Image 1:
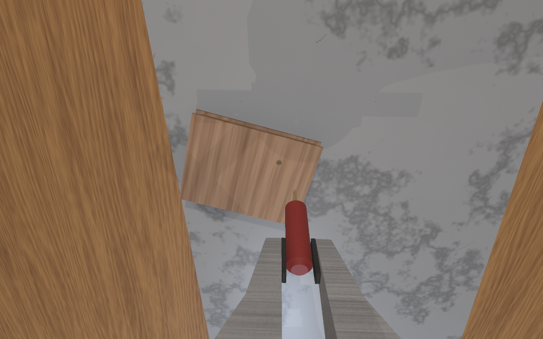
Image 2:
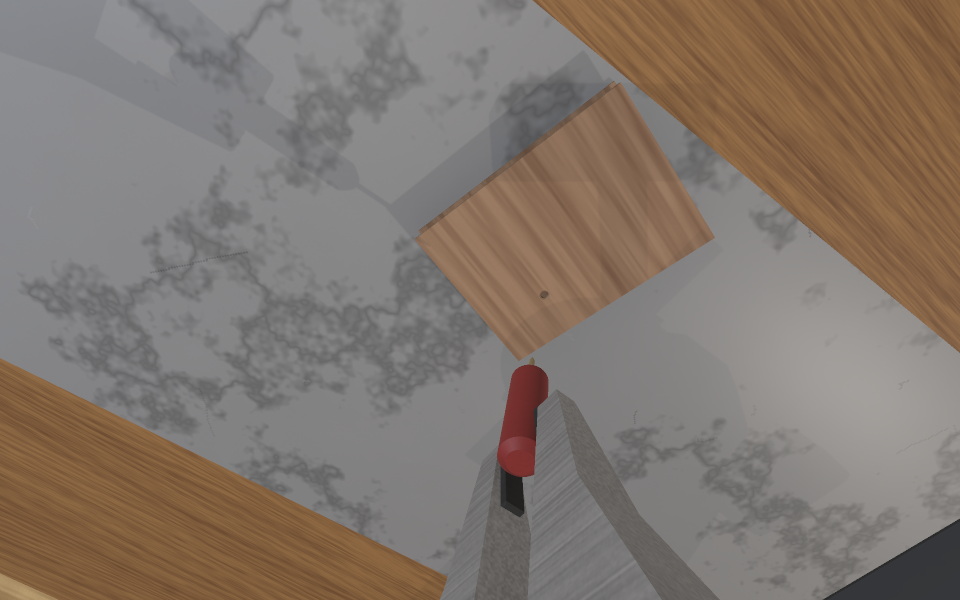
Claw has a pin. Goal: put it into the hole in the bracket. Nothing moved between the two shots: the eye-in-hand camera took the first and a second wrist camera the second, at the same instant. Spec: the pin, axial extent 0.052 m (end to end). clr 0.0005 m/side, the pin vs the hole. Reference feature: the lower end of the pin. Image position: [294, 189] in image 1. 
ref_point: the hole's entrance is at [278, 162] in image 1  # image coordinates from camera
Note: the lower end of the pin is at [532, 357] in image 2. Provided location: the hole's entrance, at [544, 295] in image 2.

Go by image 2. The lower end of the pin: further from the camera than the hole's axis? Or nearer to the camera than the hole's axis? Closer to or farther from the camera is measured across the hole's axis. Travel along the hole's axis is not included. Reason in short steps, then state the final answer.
Image 2: tip at [532, 357], hole at [544, 295]
Image 1: tip at [294, 189], hole at [278, 162]
Let g be the gap along the axis, d the offset away from image 2's camera, and s the offset to the right in image 2
s ≈ -7.4 mm
In image 2 it looks 18.3 mm out along the axis: 0.43 g + 0.9 d + 0.04 s = 18.3
In image 1 it looks 14.5 mm out along the axis: 0.4 g - 0.69 d - 0.6 s = 14.5
Solving: g = 33.3 mm, d = 4.7 mm
So: Further

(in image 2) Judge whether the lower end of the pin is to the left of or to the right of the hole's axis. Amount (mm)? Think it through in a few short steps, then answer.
Tip at [532, 357], hole at [544, 295]
Gap along the axis ≈ 33.6 mm
Pushed straight in, it lands at [526, 309]
Its miss has a component of 20.2 px to the left
Scale that way ≈ 2.71 px/mm
Offset = 20.2 / 2.71 = 7.5 mm
So: 7.5 mm left

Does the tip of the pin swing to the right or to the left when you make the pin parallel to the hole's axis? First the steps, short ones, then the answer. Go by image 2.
Tip at [532, 357]
50 mm back along its center line: [521, 455]
If it were straight, that would be at [546, 473]
The difference has a component of 22.1 px to the left
At about 4.44 px/mm, that's 22.1 / 4.44 = 5.0 mm
Its tail end leans asin(5.0 / 50) = 6° that way, so its tip points to the right
So: Left

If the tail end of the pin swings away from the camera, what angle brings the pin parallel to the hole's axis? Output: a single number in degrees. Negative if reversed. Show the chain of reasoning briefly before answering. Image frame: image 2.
If it were straight, the pin would be seen about 32° from end-on
It's seen about 26° from end-on
Its tail end leans 32 - 26 = 6° nearer to the camera, so its tip points further from the camera
So: 6
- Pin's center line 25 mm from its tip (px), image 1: [296, 221]
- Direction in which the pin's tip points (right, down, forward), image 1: [0.03, -0.55, 0.84]
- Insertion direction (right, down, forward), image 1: [0.03, -0.42, 0.91]
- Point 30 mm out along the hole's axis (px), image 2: [552, 334]
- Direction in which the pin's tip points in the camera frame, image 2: [0.15, -0.34, 0.93]
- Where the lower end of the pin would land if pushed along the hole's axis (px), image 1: [292, 164]
